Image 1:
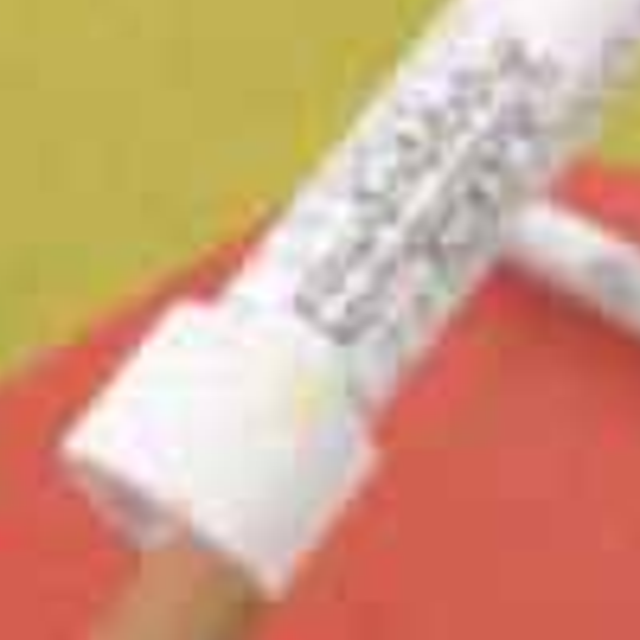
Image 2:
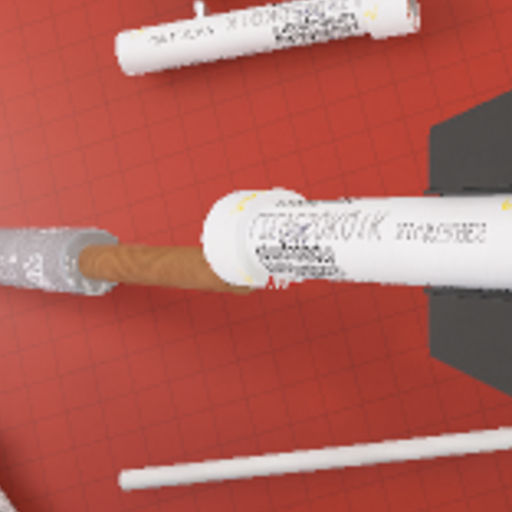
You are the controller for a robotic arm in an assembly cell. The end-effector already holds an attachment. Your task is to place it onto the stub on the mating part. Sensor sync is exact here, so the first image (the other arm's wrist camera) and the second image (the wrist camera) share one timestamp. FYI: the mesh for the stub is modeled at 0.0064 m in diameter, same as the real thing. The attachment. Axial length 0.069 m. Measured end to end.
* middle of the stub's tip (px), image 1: (223, 571)
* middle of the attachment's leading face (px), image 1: (160, 532)
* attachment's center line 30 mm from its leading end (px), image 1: (497, 98)
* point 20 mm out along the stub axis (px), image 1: (451, 273)
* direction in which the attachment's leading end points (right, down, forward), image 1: [-0.61, 0.74, -0.27]
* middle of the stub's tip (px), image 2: (244, 271)
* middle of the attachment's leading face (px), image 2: (245, 238)
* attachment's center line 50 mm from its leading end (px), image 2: (458, 241)
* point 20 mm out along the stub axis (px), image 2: (316, 275)
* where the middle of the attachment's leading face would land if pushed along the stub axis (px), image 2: (244, 238)
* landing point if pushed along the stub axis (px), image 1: (159, 534)
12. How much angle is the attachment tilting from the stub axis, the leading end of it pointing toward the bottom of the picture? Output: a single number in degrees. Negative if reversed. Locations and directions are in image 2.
0
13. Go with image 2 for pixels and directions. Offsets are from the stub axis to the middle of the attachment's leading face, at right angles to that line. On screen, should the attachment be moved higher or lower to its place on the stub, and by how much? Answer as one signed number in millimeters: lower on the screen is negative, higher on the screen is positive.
-5 mm
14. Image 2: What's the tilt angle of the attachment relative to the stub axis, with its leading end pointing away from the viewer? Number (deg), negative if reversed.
0
